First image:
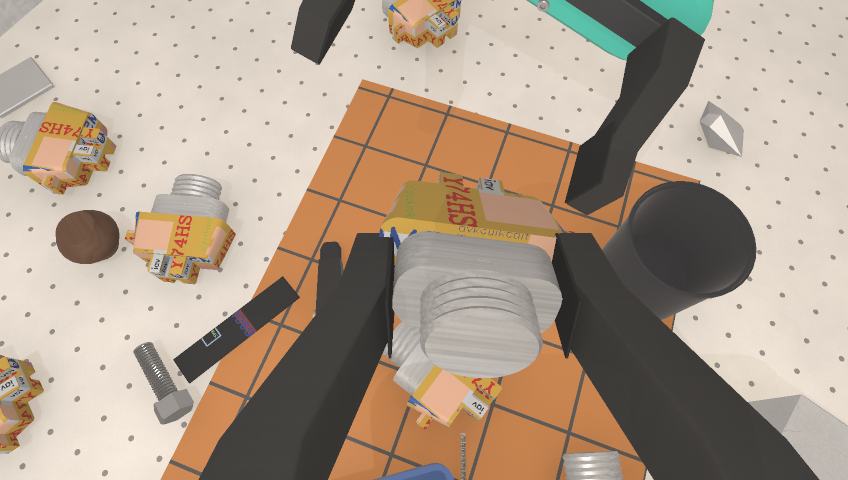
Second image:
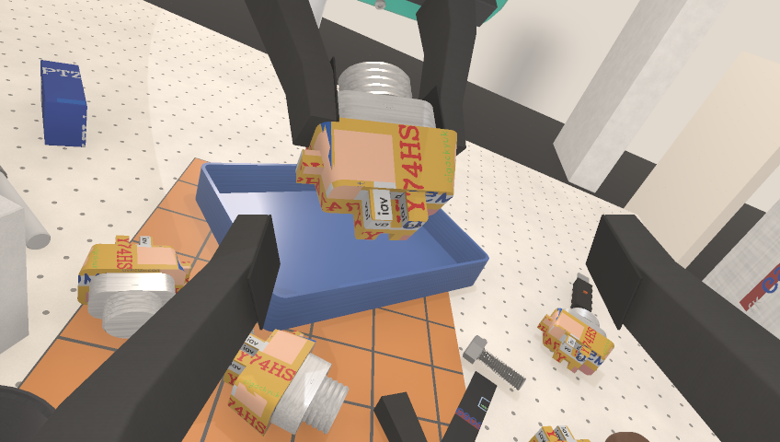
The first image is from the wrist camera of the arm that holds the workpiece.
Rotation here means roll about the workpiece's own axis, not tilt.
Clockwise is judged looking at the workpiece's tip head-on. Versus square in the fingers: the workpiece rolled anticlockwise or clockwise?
Anticlockwise
